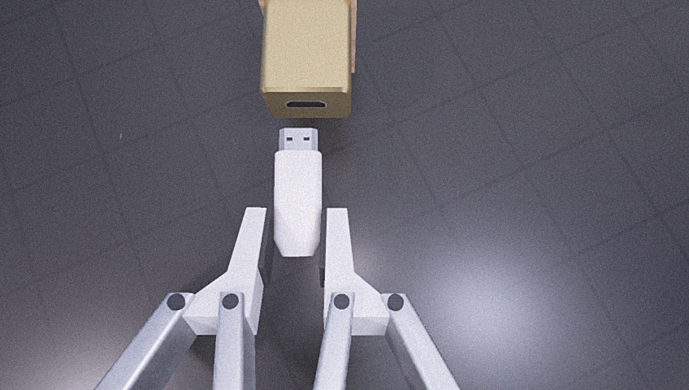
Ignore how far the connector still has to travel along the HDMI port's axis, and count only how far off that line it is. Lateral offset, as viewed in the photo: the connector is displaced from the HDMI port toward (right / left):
Left
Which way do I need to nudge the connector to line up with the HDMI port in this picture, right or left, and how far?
Right, 2.4 mm
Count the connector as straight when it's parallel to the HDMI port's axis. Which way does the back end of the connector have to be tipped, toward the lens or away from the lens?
Toward the lens
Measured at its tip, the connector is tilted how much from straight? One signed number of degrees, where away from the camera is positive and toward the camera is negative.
-2°
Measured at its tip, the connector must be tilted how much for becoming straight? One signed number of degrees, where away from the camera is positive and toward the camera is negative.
+2°
